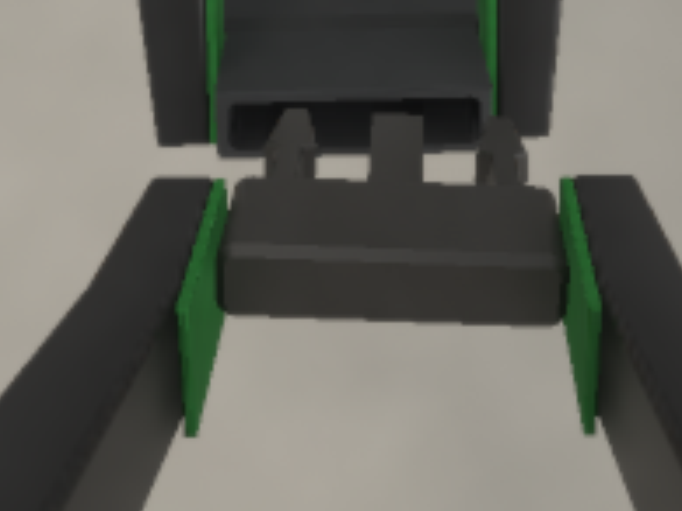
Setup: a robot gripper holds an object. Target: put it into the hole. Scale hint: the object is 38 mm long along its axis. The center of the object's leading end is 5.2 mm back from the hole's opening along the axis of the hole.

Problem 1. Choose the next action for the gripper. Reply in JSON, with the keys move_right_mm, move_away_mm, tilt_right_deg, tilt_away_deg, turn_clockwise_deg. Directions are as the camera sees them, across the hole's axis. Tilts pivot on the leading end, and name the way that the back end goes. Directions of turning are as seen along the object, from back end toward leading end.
{"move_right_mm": -5.2, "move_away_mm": 0.8, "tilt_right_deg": 3, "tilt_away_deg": 0, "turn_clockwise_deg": -3}

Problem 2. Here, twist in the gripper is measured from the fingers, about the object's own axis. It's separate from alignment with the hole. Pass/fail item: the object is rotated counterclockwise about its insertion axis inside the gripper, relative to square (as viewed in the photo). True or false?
False

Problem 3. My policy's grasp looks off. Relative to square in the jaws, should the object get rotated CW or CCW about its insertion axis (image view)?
CCW
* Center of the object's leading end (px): (397,132)
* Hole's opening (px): (354,123)
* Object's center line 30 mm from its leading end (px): (393,251)
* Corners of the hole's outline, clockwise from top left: (225,103), (481,96), (481,143), (228,150)
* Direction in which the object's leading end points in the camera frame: [0.00, -0.32, 0.95]
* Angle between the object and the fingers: 0 degrees
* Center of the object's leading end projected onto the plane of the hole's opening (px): (395,115)
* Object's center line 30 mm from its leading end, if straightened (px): (409,251)
